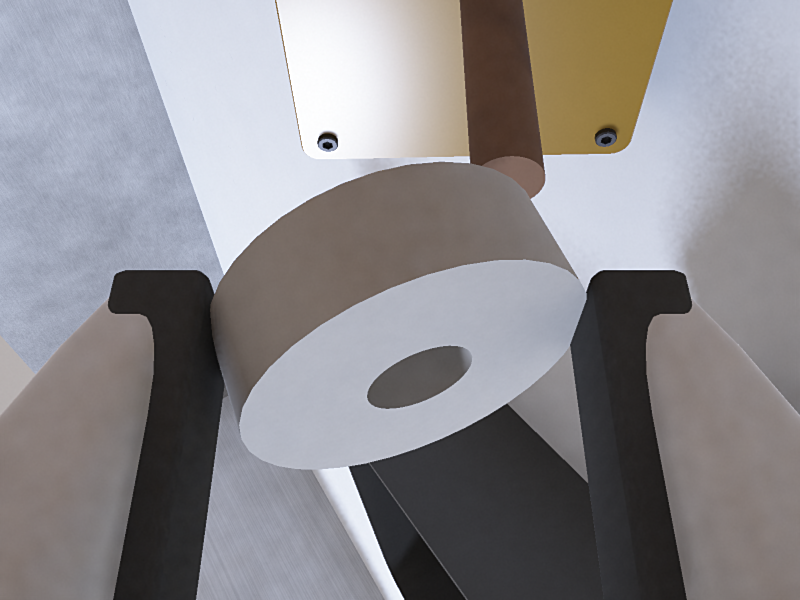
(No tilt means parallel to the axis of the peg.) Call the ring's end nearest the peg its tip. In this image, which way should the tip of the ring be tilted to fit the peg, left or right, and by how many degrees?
Right, 21 degrees
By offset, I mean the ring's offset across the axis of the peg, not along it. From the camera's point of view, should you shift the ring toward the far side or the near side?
The far side
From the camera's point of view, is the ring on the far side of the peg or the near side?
The near side
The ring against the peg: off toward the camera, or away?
toward the camera
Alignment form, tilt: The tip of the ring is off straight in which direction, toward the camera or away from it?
The tip is off straight by 2° toward the camera.
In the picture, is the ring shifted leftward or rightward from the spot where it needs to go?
It's shifted leftward.
